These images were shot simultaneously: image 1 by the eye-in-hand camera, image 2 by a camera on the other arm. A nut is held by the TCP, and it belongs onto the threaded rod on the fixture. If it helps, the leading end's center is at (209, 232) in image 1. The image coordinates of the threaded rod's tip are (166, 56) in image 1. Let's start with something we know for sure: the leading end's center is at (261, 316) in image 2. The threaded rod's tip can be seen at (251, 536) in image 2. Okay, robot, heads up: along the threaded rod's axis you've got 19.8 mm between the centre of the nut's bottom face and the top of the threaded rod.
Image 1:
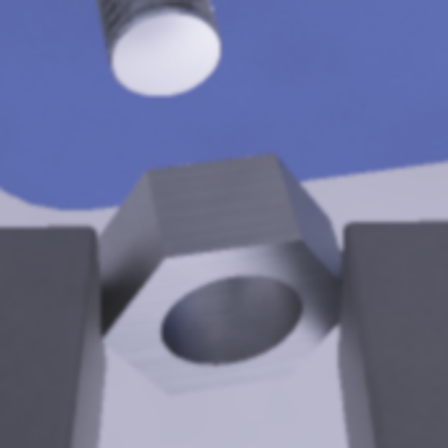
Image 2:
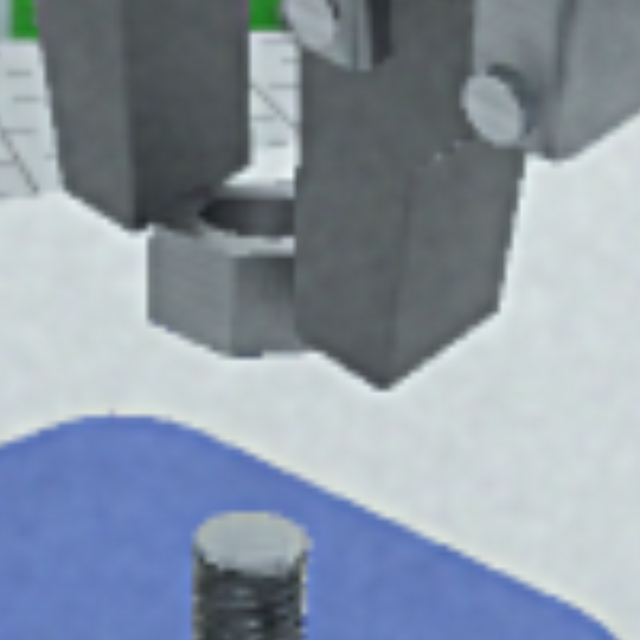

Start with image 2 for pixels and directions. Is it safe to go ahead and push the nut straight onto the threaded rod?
Yes. It's lined up and straight, so push it straight on.
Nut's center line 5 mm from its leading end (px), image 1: (222, 283)
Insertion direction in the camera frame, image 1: [-0.20, -0.71, 0.67]
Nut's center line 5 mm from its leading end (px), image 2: (263, 257)
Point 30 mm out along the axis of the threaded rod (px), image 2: (266, 195)
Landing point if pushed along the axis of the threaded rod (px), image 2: (251, 536)
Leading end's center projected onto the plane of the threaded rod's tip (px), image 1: (165, 56)
